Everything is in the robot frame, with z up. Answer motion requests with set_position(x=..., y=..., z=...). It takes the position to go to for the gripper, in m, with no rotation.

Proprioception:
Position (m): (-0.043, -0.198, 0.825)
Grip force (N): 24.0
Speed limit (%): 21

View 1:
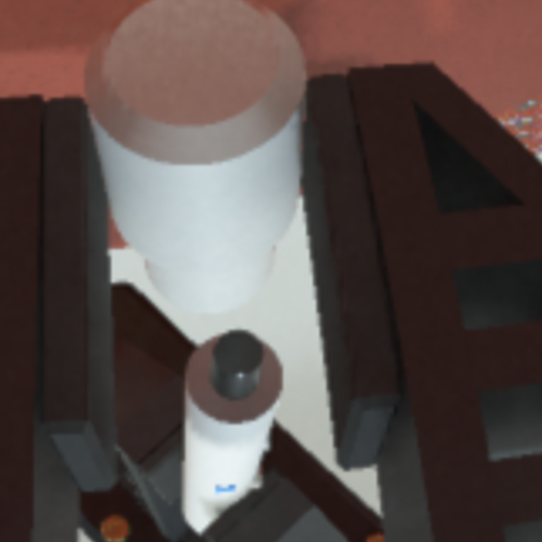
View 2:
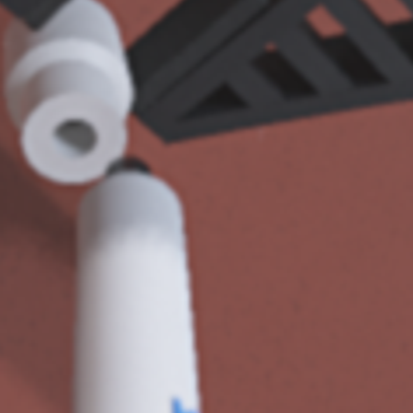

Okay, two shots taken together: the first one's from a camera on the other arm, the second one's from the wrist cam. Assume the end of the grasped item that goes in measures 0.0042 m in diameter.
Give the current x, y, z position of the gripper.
(-0.043, -0.198, 0.825)
